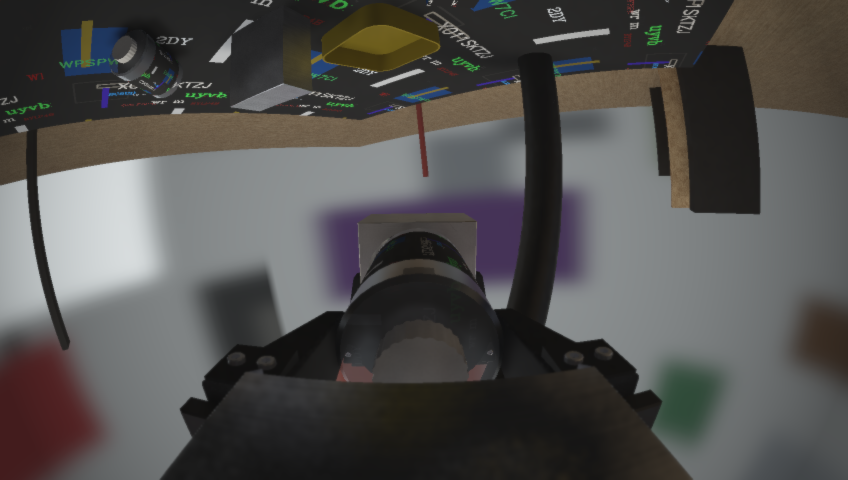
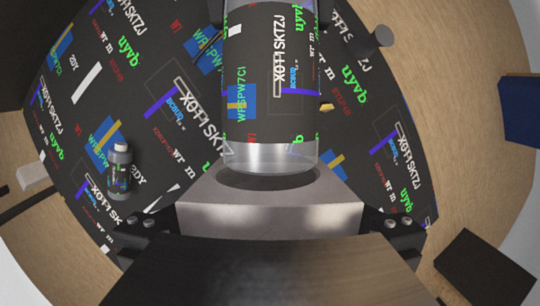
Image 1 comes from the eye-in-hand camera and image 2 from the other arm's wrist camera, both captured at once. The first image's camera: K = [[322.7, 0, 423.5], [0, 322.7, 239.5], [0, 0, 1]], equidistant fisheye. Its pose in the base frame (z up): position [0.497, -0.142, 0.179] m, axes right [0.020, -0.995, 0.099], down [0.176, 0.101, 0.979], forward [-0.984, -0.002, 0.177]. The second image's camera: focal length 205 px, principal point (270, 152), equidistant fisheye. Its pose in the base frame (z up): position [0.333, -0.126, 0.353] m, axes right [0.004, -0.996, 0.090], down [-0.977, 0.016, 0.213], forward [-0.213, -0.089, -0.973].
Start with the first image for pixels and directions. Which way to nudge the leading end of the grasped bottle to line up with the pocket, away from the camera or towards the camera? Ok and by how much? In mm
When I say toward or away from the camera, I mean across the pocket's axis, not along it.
6 mm away
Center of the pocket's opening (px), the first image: (414, 278)
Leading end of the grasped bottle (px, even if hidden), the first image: (418, 271)
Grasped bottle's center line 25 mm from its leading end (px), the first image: (418, 283)
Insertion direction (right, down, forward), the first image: [-0.02, -0.17, 0.99]
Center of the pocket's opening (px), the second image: (266, 170)
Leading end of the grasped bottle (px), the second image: (270, 162)
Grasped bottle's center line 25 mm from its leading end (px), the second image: (270, 120)
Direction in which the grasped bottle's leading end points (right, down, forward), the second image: [0.00, 0.98, 0.21]
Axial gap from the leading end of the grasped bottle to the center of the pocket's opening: 4 mm
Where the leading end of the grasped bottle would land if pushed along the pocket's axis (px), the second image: (270, 167)
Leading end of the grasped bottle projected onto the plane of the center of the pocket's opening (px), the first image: (418, 270)
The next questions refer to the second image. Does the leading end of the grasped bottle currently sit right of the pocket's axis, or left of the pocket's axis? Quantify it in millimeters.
3 mm right
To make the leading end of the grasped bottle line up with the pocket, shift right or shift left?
Left
